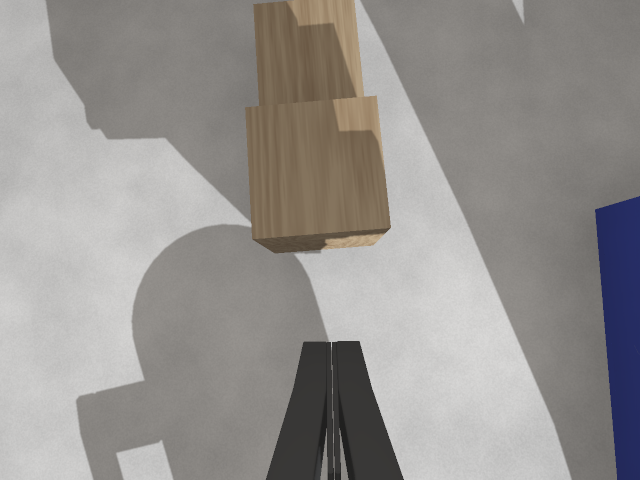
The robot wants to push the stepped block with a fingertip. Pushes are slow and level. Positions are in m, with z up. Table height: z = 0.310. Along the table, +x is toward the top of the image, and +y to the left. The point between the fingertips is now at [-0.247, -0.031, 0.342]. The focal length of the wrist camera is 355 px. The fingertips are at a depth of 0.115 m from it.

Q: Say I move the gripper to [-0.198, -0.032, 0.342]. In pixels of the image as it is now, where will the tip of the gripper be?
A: [332, 209]

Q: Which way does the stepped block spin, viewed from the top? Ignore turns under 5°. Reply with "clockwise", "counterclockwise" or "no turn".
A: no turn
